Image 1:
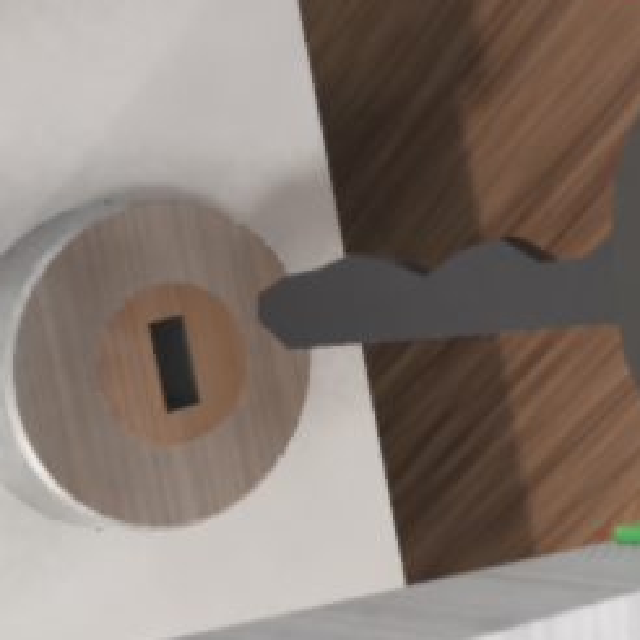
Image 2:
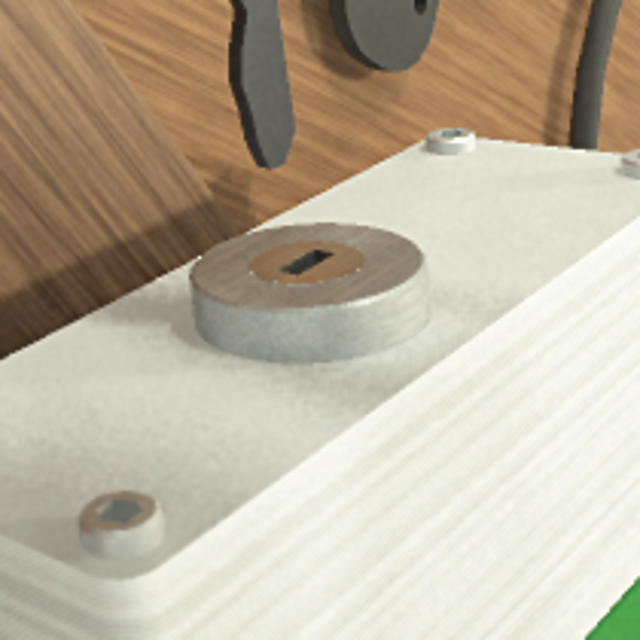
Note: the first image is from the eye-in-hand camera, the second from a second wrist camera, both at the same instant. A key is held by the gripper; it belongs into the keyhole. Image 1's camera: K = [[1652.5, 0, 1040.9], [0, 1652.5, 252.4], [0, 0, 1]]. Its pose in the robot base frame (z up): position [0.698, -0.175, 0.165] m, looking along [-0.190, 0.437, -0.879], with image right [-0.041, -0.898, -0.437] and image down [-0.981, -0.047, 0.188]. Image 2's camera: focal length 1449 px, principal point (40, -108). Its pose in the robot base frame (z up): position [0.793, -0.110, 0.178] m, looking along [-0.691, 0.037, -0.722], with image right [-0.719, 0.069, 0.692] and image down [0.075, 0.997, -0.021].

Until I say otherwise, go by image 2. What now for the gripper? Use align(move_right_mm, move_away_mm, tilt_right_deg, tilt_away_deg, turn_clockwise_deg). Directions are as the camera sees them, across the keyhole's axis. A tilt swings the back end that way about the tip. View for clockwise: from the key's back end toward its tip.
align(2.5, 3.2, 2, 2, -11)
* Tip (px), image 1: (270, 307)
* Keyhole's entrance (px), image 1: (174, 363)
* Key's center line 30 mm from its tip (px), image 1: (588, 275)
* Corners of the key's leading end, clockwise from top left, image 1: (256, 295), (283, 294), (284, 320), (258, 321)
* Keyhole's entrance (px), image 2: (306, 262)
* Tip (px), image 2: (270, 165)
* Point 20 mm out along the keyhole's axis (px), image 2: (284, 78)
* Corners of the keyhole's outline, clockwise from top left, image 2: (275, 271), (314, 249), (336, 253), (298, 275)
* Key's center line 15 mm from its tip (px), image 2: (250, 25)
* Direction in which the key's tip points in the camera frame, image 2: [0.16, 0.98, 0.13]
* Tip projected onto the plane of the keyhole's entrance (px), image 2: (283, 275)
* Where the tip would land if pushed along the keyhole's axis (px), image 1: (163, 311)
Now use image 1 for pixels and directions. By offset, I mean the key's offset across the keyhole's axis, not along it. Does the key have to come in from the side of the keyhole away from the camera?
No
